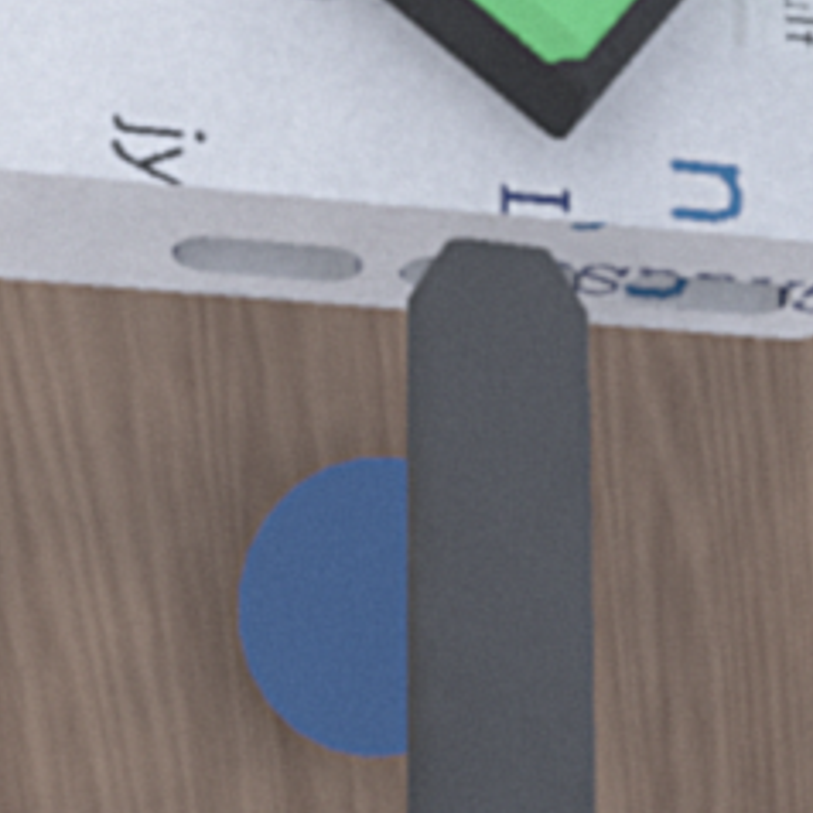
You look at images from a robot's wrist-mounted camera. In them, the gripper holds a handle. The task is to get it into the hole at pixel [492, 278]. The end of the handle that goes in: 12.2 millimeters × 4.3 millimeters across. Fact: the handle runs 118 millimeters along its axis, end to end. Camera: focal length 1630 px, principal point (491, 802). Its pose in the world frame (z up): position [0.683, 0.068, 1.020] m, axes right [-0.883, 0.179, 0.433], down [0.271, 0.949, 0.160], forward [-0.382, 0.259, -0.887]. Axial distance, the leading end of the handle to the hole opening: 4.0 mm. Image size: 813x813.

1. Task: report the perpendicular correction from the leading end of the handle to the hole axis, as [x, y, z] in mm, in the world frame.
[-4.0, 4.7, -10.9]
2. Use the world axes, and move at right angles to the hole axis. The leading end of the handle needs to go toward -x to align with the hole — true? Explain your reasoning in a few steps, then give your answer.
Move to the right ≈ -0.4 mm, along [-0.88, 0.17, 0.44]
Move away from the viewer ≈ 12.5 mm, along [-0.35, 0.38, -0.86]
x: -0.4 × -0.88 + 12.5 × -0.35 = -4.0 mm
Final answer: yes
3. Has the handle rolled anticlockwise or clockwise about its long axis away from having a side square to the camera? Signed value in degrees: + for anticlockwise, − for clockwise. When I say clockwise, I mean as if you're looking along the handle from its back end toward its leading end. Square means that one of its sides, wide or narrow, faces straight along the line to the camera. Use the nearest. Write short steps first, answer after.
Across its leading end, its midline runs from (443, 244) to (550, 257)
Square to the camera, that would run from (442, 251) to (553, 250)
So it's rolled about 16° clockwise
Final answer: -16
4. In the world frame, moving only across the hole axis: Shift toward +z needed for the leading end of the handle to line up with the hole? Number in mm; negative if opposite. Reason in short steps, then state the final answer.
Move to the right ≈ -0.4 mm, along [-0.88, 0.17, 0.44]
Move away from the viewer ≈ 12.5 mm, along [-0.35, 0.38, -0.86]
z: -0.4 × 0.44 + 12.5 × -0.86 = -10.9 mm
Final answer: -10.9
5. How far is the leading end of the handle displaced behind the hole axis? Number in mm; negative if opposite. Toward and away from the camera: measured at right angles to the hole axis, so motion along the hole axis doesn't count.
-12.5
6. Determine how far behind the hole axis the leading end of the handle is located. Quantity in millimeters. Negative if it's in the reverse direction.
-12.5
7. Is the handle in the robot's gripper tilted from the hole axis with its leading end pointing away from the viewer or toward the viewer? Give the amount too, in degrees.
0°
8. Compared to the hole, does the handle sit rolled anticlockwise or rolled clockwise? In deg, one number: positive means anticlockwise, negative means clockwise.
-4
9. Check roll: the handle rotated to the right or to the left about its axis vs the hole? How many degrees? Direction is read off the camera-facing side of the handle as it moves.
right, 4°
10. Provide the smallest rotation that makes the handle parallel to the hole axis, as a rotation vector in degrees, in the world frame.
[0, 0, 0]
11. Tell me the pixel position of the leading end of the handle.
(497, 250)
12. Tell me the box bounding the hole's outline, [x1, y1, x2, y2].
[400, 256, 583, 298]
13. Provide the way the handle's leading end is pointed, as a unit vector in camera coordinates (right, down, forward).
[-0.01, -0.99, 0.13]
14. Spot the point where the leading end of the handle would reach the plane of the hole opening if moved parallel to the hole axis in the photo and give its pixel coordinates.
(497, 193)
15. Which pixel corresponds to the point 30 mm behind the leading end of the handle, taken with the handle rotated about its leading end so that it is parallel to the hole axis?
(500, 700)
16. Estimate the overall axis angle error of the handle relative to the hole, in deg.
0°
